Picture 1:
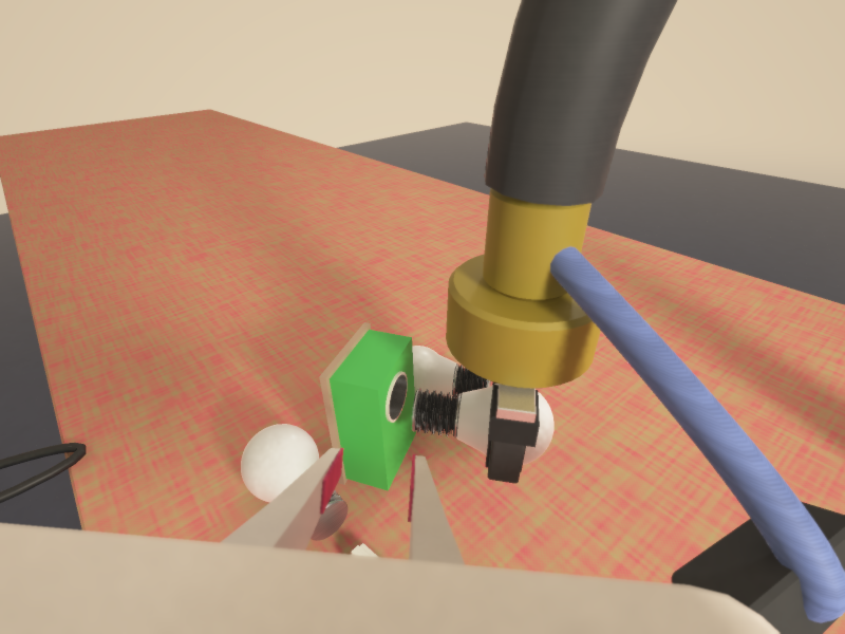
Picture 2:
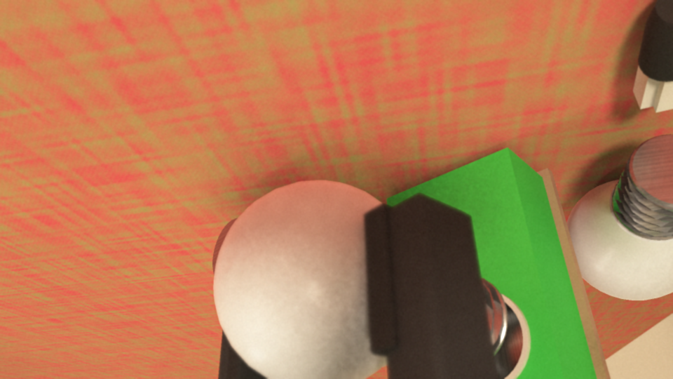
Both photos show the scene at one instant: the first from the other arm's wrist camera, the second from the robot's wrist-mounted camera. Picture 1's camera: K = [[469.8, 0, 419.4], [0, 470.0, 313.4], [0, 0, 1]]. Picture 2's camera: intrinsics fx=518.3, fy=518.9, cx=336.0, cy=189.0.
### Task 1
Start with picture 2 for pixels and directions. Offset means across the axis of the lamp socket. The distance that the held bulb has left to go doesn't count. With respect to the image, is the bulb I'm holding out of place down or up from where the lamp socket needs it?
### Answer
up
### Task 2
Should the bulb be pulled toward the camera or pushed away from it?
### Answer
pushed
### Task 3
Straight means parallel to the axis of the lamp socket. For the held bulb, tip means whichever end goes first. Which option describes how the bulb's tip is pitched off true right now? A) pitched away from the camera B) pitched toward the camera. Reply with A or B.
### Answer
B
